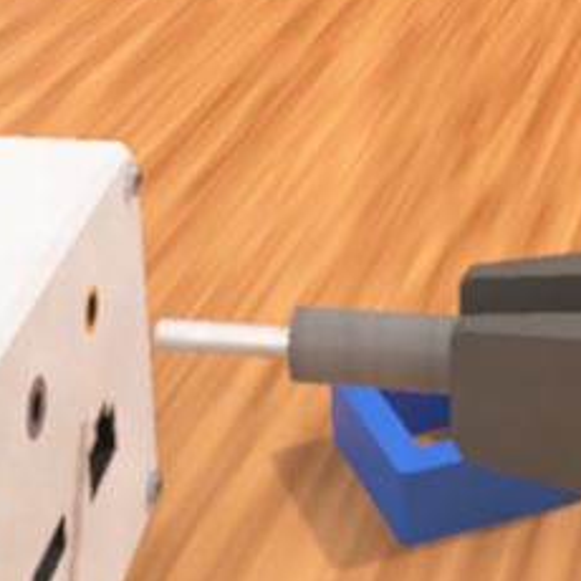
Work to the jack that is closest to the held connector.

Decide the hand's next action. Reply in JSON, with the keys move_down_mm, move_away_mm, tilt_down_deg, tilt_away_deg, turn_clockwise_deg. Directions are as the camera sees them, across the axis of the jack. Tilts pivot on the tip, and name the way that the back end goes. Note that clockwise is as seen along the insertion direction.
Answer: {"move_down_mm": -2.5, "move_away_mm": -1.3, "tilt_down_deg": 0, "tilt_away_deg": 0, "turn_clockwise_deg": 0}
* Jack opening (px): [91, 309]
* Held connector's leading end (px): [156, 334]
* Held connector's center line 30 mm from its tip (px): [389, 350]
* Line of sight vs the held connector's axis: 75.7°
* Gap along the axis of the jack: 8.6 mm
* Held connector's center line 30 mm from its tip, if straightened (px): [389, 350]
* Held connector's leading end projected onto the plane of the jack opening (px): [92, 329]
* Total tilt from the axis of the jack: 0.0°
